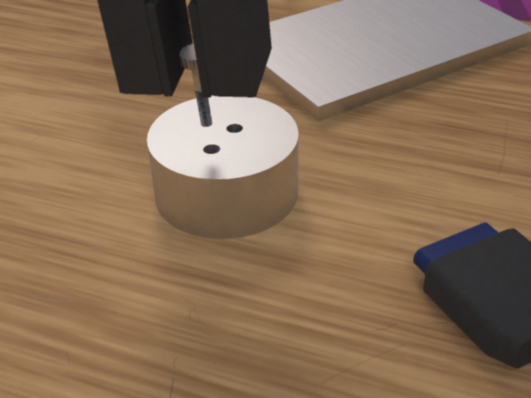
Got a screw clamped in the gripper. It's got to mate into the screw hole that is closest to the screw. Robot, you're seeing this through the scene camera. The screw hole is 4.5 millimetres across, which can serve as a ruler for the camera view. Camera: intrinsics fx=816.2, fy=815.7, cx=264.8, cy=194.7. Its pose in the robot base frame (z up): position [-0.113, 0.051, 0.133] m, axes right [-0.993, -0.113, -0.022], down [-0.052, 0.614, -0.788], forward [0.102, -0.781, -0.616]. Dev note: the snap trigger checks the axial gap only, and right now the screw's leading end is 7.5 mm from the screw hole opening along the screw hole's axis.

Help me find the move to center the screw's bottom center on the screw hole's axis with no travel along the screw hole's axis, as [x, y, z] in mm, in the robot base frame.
[-0.7, -0.4, 0.0]
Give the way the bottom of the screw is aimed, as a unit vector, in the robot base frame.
[-0.06, -0.06, -1.00]
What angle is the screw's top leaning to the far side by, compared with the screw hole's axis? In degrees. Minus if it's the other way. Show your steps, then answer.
If it were straight, the screw would be seen about 57° from end-on
It's seen about 55° from end-on
Its top leans 57 - 55 = 2° to the near side, so its bottom points to the far side
Answer: -2
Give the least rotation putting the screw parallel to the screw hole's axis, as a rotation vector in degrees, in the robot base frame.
[3, -3, 0]
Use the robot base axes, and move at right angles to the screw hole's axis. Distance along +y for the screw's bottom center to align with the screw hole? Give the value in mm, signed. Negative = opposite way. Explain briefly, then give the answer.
Move right ≈ 0.7 mm, along [-0.98, -0.21, 0.00]
Move to the far side ≈ 0.2 mm, along [0.21, -0.98, 0.00]
y: 0.7 × -0.21 + 0.2 × -0.98 = -0.3 mm
Answer: -0.3
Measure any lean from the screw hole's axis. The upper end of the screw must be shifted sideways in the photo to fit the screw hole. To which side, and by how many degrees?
Right, 4°
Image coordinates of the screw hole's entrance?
(211, 149)
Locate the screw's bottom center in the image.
(206, 124)
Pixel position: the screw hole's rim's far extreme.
(211, 144)
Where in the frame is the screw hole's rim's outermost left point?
(202, 149)
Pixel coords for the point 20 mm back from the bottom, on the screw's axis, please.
(194, 51)
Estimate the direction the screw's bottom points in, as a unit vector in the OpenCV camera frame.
[0.09, 0.75, 0.65]
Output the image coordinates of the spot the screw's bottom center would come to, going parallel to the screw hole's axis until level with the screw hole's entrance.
(208, 149)
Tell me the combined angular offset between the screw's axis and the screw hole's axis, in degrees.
5°
